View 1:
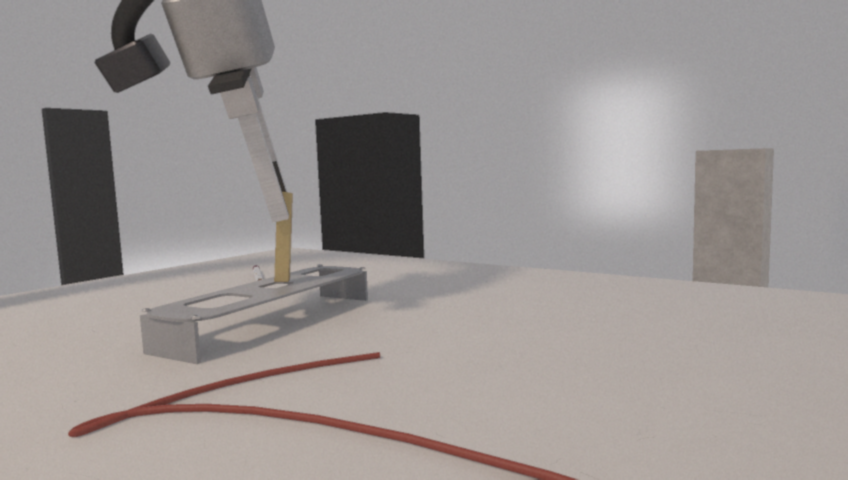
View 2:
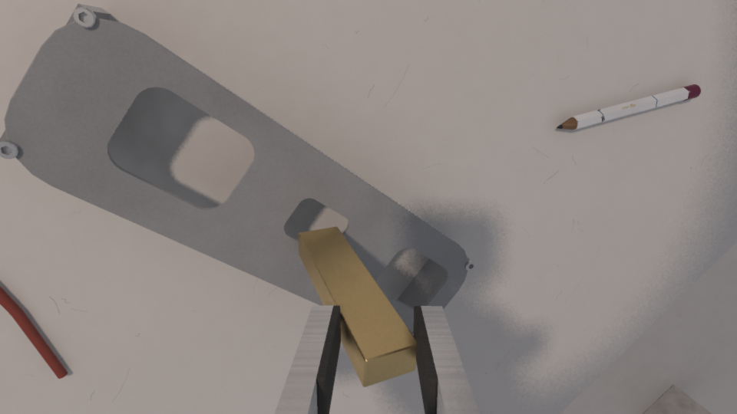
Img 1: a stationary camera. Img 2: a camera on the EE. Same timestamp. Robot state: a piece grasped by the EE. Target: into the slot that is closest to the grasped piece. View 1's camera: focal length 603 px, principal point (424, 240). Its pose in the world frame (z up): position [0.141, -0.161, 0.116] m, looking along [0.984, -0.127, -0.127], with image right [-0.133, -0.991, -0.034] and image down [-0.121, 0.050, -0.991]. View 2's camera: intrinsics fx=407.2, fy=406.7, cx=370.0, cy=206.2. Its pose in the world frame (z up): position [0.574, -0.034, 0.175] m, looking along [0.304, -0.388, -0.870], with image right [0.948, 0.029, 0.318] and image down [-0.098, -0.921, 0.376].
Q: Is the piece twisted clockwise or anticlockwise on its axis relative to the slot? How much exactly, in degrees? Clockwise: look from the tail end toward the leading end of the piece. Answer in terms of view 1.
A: Anticlockwise, 37°

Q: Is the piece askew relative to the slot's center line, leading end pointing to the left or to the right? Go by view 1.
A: Left

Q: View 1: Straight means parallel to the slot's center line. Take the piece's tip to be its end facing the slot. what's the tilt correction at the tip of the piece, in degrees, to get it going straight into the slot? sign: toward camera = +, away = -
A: -5°
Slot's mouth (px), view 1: (276, 284)
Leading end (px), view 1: (282, 280)
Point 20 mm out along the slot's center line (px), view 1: (274, 258)
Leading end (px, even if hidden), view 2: (318, 240)
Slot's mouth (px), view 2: (317, 226)
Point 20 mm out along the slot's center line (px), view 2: (328, 249)
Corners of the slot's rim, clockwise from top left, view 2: (305, 194), (353, 222), (327, 256), (279, 231)
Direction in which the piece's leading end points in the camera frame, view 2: [-0.40, -0.44, 0.80]
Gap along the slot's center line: 2.6 mm
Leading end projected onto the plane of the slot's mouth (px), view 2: (316, 237)
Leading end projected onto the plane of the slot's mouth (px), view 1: (282, 284)
